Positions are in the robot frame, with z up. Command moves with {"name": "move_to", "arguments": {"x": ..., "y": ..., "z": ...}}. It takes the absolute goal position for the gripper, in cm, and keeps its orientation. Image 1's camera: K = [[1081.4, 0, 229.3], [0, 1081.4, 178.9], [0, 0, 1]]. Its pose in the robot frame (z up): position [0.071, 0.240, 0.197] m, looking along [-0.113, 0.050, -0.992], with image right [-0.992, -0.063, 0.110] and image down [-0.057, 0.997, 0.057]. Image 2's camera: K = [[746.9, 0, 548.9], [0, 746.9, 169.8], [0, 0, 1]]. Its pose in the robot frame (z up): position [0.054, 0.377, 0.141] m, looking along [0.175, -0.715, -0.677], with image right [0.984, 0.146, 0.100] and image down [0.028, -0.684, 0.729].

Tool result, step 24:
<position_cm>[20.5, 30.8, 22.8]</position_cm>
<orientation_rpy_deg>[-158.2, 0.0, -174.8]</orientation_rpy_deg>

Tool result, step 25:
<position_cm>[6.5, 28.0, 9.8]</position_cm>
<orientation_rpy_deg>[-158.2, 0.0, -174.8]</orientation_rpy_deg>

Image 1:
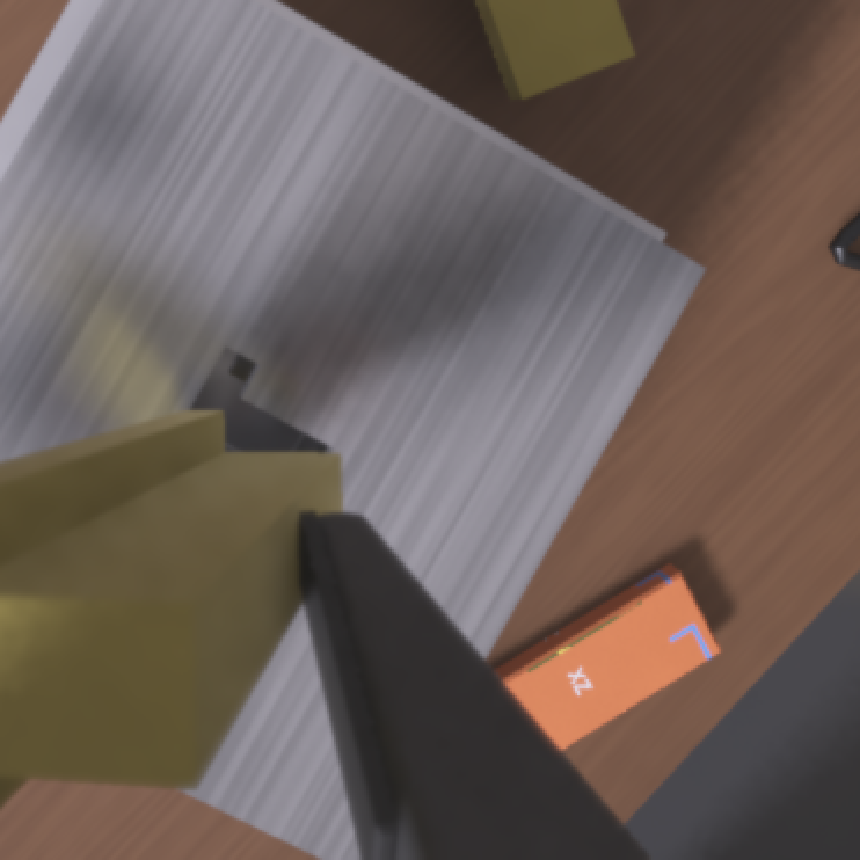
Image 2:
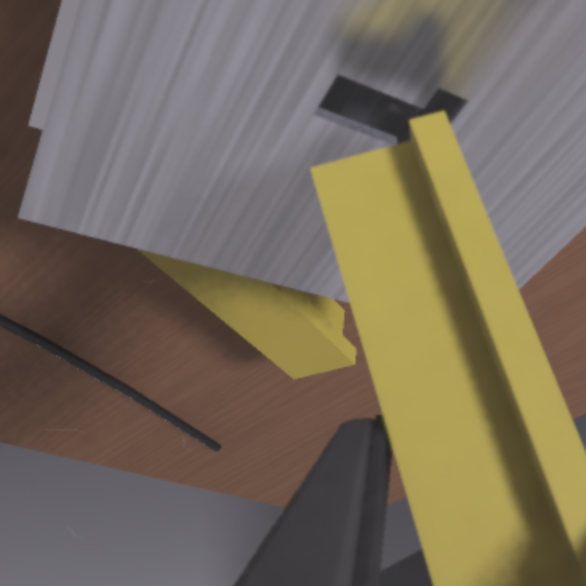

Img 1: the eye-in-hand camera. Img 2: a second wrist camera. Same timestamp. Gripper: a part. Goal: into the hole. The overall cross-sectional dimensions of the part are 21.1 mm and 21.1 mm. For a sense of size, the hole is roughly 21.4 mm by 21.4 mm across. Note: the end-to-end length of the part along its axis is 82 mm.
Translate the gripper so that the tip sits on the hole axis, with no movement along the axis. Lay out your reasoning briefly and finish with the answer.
Now at [6.5, 28.0, 9.8]
Move by [0.0, -0.2, 0.0]
x: 6.5 + 0.0 = 6.5
y: 28.0 - 0.2 = 27.8
z: 9.8 + 0.0 = 9.8
Answer: {"name": "move_to", "arguments": {"x": 6.5, "y": 27.8, "z": 9.8}}

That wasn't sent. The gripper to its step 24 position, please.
{"name": "move_to", "arguments": {"x": 20.5, "y": 30.8, "z": 22.8}}

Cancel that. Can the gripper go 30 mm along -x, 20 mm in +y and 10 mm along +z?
{"name": "move_to", "arguments": {"x": 3.5, "y": 30.0, "z": 10.8}}
